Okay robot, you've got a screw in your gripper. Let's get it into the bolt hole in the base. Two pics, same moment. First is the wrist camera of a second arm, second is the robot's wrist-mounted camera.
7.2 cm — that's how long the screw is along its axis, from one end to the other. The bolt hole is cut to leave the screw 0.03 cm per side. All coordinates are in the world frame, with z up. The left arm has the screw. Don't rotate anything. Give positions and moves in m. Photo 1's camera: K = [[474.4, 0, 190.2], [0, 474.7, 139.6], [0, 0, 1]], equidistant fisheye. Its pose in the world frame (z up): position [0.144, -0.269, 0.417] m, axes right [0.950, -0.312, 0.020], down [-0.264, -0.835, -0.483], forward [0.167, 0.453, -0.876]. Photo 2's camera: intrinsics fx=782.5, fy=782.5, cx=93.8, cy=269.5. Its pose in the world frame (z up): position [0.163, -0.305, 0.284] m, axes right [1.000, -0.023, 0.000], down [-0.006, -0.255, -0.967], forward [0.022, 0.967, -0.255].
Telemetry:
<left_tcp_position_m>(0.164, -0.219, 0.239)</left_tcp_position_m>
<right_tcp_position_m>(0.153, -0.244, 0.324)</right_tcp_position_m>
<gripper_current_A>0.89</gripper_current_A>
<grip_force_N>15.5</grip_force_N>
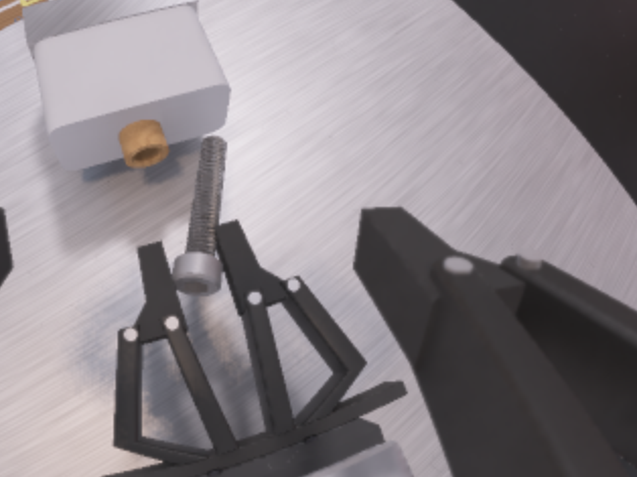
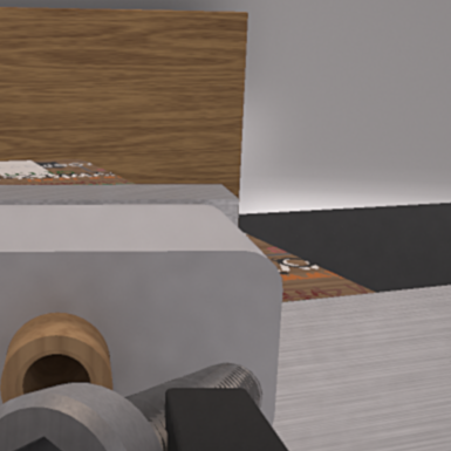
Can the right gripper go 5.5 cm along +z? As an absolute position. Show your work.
Now at (0.153, -0.244, 0.324)
Move by (0.000, 0.000, 0.055)
x: 0.153 + 0.000 = 0.153
y: -0.244 + 0.000 = -0.244
z: 0.324 + 0.055 = 0.379
So: (0.153, -0.244, 0.379)
